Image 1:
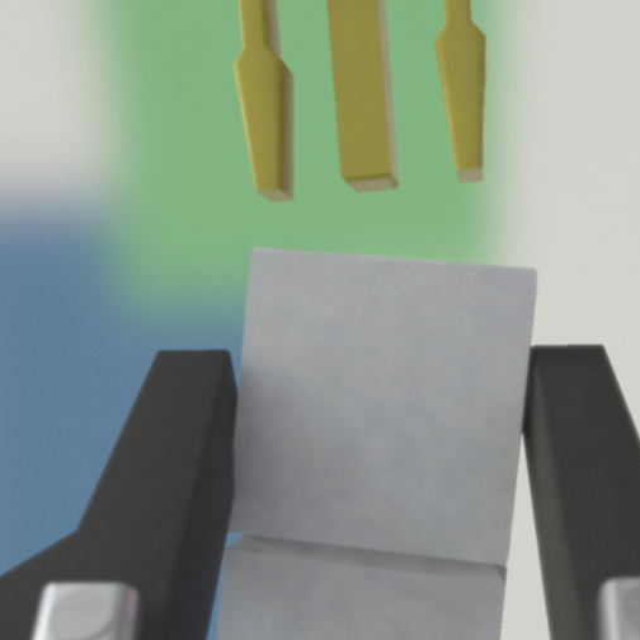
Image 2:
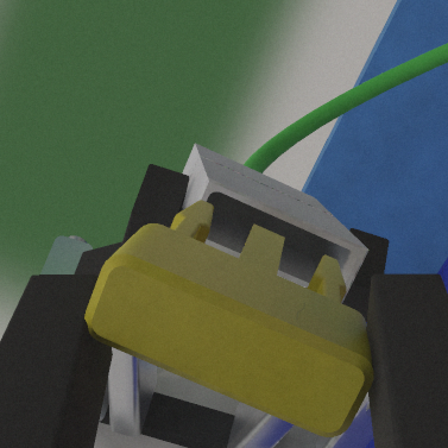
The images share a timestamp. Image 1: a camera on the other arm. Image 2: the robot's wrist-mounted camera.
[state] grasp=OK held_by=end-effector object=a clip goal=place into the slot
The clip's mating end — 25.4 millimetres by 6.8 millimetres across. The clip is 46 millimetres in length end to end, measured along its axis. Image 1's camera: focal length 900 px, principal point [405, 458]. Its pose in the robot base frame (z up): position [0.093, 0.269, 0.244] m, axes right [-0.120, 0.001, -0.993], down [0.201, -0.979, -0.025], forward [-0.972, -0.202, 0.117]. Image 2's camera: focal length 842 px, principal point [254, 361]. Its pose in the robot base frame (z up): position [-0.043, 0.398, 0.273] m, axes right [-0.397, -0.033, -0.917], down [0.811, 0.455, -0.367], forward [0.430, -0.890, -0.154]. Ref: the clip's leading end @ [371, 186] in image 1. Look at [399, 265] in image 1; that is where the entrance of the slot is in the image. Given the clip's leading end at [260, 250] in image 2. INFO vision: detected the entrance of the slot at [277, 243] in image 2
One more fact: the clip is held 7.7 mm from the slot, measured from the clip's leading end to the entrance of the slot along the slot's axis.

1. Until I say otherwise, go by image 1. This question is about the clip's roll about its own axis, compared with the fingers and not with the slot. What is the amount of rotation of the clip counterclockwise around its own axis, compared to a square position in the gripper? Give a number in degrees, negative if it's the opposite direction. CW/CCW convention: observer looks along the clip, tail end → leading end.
-24
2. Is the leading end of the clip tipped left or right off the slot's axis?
right
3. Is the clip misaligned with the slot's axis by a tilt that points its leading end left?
no
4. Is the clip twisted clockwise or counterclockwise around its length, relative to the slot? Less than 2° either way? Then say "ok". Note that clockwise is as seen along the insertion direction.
ok
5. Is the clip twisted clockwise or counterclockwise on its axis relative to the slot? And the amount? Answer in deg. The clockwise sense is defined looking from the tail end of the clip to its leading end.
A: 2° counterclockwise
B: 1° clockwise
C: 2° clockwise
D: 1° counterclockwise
A
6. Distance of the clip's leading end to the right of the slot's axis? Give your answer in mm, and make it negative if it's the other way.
-3.6
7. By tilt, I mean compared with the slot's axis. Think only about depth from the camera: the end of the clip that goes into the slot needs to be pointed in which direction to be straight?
Toward the camera
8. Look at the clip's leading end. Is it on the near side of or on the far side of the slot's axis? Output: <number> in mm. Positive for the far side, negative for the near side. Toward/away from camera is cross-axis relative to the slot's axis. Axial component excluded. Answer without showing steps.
-0.2
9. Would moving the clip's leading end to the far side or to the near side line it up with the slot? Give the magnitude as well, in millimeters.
0.2 mm to the far side
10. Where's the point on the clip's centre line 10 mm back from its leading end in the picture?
[363, 85]
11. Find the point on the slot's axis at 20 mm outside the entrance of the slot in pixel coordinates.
[417, 69]
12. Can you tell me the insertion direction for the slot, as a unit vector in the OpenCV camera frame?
[-0.10, 0.99, 0.05]
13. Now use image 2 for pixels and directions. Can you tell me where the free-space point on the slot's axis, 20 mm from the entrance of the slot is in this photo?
[295, 274]
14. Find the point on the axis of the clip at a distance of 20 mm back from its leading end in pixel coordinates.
[249, 284]
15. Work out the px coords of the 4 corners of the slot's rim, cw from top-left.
[212, 188], [359, 254], [338, 295], [192, 233]
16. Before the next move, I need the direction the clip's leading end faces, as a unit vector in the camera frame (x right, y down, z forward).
[0.08, -0.34, 0.94]
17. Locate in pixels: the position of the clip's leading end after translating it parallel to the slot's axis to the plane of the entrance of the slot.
[255, 239]
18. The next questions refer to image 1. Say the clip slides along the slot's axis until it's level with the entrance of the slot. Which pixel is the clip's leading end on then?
[364, 261]
